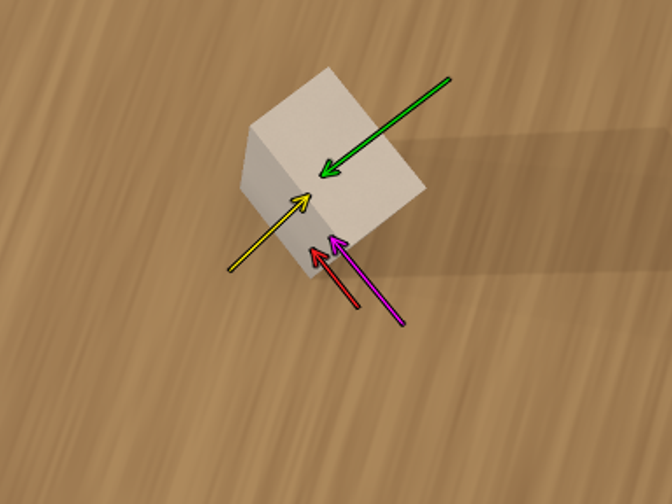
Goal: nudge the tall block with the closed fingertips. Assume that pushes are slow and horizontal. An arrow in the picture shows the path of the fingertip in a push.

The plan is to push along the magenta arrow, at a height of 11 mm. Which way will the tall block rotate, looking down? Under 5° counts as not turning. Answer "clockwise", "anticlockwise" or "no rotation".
no rotation
